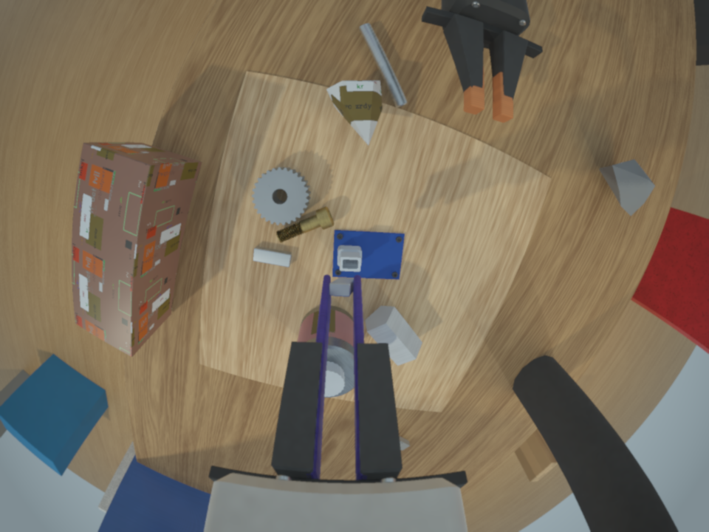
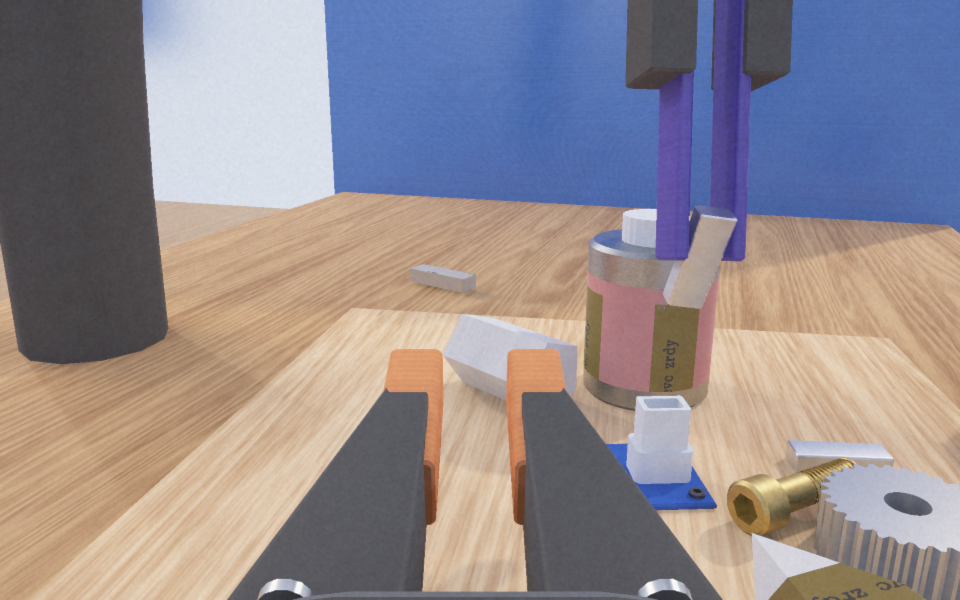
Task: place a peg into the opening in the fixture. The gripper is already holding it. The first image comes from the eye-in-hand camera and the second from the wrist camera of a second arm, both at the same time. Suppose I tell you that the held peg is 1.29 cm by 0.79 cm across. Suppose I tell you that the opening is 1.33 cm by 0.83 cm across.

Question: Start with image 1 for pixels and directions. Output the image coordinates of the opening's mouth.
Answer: (350,264)
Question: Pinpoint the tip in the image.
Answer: (346,283)
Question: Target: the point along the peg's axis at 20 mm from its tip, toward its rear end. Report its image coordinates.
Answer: (343,286)
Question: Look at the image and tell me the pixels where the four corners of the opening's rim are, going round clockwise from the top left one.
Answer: (342,259), (358,260), (358,269), (342,268)
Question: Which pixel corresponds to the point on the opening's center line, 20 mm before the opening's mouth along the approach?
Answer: (351,272)
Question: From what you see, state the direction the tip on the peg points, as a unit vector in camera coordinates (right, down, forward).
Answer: [0.09, -0.05, 0.99]
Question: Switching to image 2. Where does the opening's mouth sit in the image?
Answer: (663,403)
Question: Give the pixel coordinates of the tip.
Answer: (681,301)
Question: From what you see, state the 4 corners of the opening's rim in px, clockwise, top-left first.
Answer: (642,398), (677,397), (684,407), (648,408)
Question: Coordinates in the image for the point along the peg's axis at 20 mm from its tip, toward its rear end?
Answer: (700,253)
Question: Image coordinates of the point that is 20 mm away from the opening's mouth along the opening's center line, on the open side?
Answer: (667,352)
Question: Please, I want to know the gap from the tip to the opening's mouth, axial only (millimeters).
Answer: 39
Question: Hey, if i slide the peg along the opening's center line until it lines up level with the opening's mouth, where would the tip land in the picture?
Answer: (673,401)
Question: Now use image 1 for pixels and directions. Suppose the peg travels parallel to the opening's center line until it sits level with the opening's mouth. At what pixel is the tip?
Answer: (345,265)
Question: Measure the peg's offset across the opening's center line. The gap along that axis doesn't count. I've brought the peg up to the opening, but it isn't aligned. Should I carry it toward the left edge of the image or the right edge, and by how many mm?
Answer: The right edge, 4 mm
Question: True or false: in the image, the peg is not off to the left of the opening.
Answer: False
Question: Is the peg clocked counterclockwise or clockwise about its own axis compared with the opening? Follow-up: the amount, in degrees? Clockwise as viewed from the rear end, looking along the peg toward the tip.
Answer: 3 degrees counterclockwise
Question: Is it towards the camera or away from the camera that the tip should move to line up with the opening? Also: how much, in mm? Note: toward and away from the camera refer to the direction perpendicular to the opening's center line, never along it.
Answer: 0 mm
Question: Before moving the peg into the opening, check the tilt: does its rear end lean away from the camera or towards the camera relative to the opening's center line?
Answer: towards
